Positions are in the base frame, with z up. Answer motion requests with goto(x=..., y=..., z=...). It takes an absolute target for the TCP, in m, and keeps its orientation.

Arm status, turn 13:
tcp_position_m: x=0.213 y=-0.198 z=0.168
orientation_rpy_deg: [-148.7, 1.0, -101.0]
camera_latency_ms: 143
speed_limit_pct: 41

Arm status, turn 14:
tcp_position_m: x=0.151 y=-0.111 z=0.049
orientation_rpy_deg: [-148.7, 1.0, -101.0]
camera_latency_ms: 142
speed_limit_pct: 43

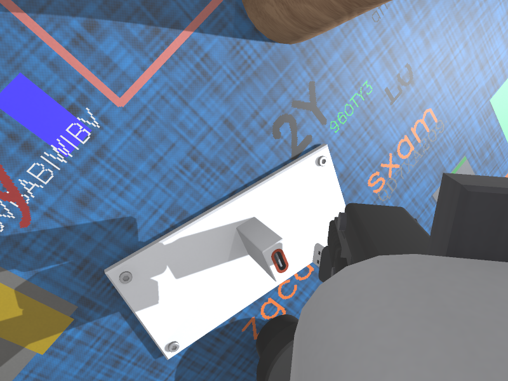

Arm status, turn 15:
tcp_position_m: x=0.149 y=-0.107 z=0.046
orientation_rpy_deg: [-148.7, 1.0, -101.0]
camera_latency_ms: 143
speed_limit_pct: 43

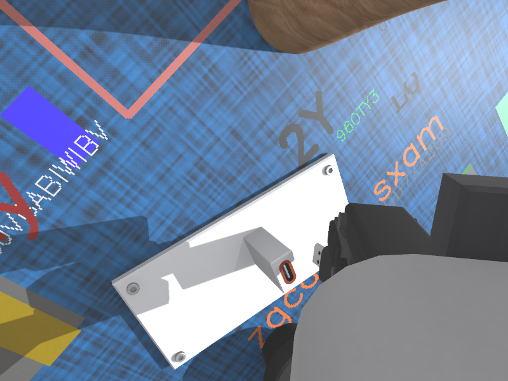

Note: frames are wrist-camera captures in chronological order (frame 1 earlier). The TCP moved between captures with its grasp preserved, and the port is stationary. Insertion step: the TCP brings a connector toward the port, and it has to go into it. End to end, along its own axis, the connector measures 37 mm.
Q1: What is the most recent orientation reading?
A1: [-148.7, 1.0, -101.0]
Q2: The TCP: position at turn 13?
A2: x=0.213 y=-0.198 z=0.168
